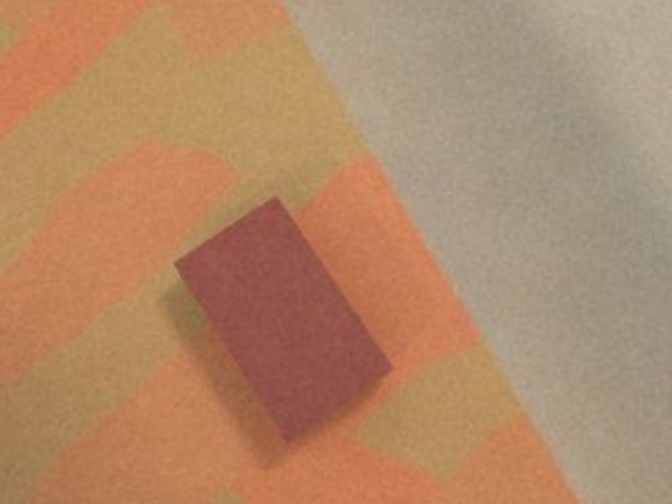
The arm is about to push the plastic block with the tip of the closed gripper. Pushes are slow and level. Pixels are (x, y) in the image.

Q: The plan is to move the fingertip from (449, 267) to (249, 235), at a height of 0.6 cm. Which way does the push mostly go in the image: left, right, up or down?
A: left

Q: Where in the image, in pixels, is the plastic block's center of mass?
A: (284, 317)

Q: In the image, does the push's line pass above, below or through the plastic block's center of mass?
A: Above it

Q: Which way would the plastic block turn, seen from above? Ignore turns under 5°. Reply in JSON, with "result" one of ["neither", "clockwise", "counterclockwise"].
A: {"result": "counterclockwise"}
